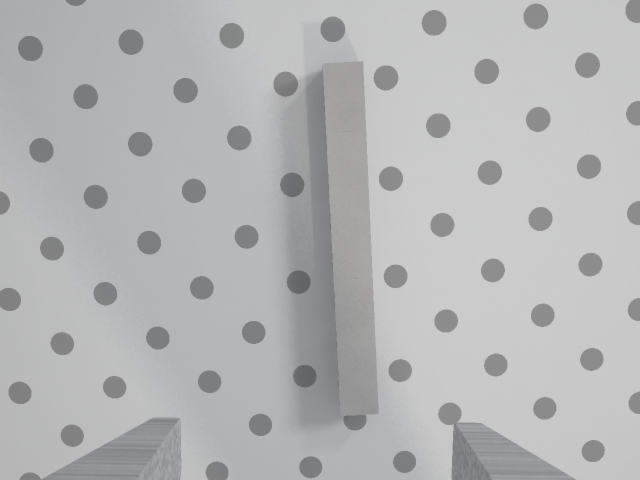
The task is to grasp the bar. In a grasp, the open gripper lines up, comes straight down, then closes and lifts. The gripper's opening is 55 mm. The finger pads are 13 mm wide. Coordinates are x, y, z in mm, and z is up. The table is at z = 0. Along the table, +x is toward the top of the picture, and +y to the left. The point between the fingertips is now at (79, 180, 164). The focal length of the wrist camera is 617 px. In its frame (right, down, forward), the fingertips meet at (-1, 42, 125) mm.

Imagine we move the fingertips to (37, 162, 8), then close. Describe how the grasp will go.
It's held firmly, and lifts cleanly.

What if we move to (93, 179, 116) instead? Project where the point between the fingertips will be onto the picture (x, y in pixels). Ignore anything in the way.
(321, 323)

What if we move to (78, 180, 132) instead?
(317, 396)

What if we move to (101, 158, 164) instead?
(426, 345)

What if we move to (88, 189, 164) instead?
(270, 407)

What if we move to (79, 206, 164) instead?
(189, 448)

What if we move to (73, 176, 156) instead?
(334, 459)
